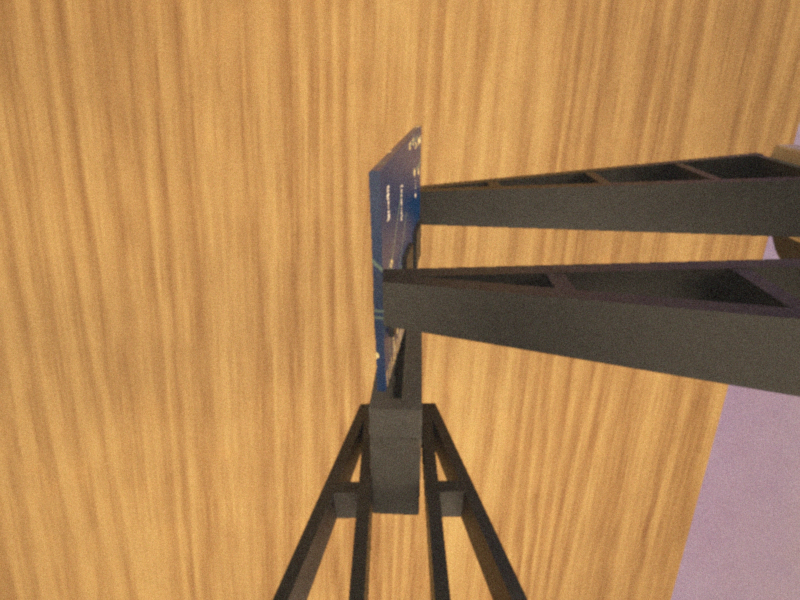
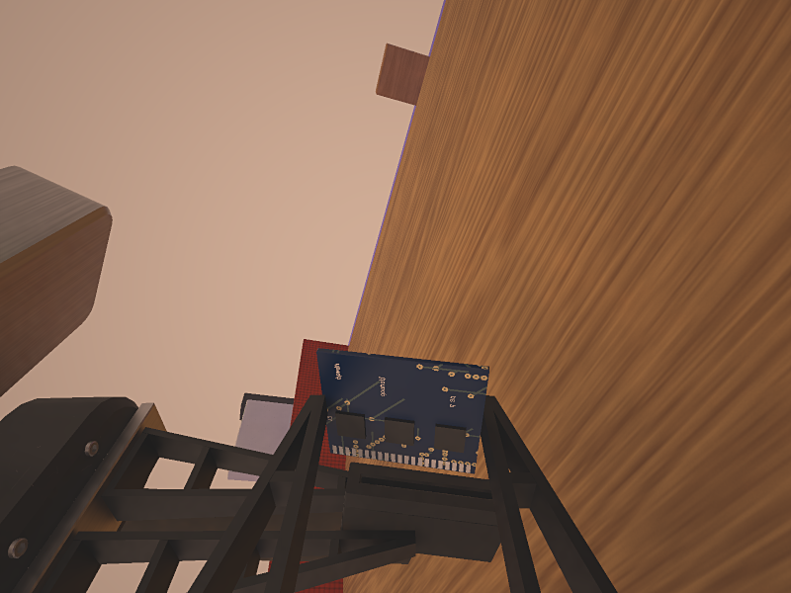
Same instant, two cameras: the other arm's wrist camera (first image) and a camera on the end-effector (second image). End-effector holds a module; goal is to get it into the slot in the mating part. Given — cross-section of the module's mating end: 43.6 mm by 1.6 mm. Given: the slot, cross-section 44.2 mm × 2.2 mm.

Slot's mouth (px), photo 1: (400, 347)
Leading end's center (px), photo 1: (401, 326)
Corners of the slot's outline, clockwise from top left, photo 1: (400, 313), (407, 314), (401, 397), (391, 396)
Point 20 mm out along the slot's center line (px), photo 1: (401, 275)
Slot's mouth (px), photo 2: (430, 487)
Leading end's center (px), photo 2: (400, 461)
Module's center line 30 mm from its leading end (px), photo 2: (400, 387)
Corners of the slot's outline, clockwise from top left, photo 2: (362, 475), (498, 492), (500, 499), (361, 481)
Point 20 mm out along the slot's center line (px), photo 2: (443, 446)
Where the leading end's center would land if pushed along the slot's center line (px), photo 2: (395, 484)
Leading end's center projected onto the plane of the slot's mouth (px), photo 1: (401, 370)

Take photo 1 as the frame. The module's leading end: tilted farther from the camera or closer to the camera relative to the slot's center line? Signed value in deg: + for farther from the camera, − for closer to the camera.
8

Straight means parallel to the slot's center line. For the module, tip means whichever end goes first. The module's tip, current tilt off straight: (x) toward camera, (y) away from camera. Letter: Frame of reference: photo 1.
y

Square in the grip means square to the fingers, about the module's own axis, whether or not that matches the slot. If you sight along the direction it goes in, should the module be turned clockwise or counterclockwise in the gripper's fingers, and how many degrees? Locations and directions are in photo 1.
Counterclockwise, 9 degrees

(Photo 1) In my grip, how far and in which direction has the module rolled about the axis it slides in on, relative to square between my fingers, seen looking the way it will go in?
9° clockwise

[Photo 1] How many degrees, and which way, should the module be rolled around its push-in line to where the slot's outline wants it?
7° counterclockwise.

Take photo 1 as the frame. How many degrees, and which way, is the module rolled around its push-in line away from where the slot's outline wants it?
7° clockwise.

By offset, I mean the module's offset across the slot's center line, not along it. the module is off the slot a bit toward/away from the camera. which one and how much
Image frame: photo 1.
toward, 11.3 mm

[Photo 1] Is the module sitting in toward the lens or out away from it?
in

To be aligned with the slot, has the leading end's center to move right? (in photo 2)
Yes

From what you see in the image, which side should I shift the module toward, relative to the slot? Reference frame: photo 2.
The right

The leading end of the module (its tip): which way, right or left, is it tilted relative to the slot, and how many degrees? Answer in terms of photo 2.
Right, 8°
